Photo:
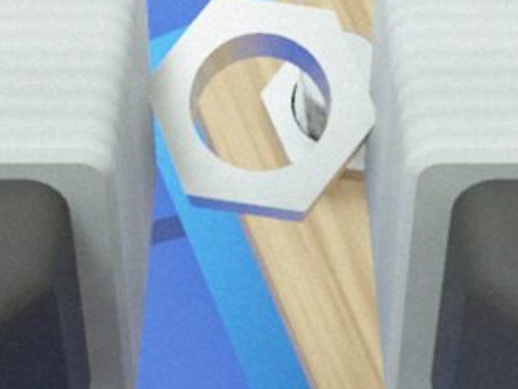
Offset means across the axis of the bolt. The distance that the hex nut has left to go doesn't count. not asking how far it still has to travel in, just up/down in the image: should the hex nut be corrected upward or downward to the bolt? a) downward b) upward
b

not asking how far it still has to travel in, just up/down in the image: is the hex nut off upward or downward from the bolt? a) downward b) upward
a

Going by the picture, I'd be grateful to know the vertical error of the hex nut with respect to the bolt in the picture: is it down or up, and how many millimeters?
Down, 10.9 mm

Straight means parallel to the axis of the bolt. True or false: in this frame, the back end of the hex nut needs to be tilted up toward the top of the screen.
True

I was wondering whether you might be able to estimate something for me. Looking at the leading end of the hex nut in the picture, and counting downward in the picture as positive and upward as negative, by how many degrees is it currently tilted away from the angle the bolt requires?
-2°

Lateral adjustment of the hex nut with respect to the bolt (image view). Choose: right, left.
Right

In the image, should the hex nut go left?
No
